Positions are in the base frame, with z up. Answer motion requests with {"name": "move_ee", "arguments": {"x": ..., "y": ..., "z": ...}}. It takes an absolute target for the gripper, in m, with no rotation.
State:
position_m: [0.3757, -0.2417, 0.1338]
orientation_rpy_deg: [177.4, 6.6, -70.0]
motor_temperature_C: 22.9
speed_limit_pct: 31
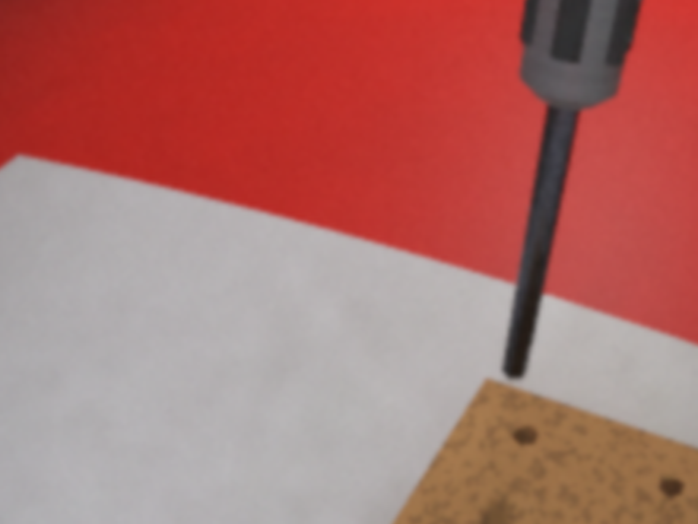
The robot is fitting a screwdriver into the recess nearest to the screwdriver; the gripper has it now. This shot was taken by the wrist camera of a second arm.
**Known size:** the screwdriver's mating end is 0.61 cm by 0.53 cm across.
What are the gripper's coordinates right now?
[0.3757, -0.2417, 0.1338]
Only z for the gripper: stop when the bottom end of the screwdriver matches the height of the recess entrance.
{"name": "move_ee", "arguments": {"x": 0.3757, "y": -0.2417, "z": 0.1150}}
